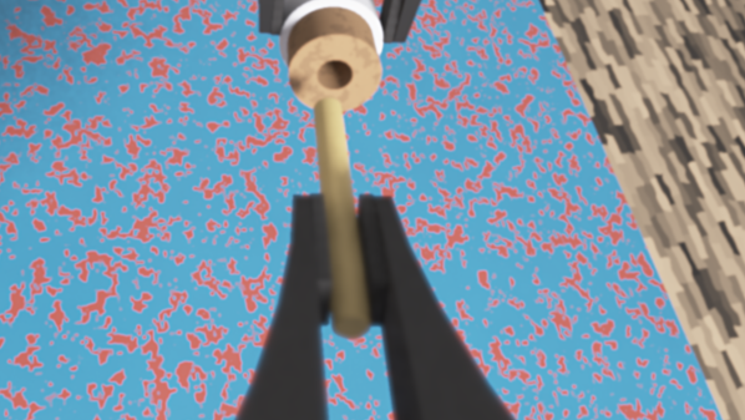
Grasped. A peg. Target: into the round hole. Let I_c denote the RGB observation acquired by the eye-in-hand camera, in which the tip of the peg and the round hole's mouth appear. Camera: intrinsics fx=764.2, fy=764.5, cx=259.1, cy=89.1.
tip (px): (327, 107)
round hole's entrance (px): (335, 74)
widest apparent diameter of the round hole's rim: 36 px
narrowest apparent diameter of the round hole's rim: 30 px
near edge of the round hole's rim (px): (333, 59)
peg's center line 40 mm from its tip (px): (348, 298)
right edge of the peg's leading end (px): (341, 106)
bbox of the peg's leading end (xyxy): [313, 96, 341, 119]
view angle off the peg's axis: 36°
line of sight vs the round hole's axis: 34°
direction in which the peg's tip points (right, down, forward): [0.01, -0.57, 0.82]
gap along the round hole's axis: 11.8 mm
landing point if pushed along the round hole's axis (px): (322, 69)

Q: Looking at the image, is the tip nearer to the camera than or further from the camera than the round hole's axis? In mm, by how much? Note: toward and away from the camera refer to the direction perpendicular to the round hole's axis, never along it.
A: nearer, 1.6 mm

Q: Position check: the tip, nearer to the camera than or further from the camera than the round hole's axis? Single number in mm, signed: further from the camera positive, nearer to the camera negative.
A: -1.6

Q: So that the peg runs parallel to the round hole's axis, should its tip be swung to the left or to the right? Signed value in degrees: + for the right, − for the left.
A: 0

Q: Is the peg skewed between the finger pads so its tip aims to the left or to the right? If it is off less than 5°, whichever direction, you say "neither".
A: neither
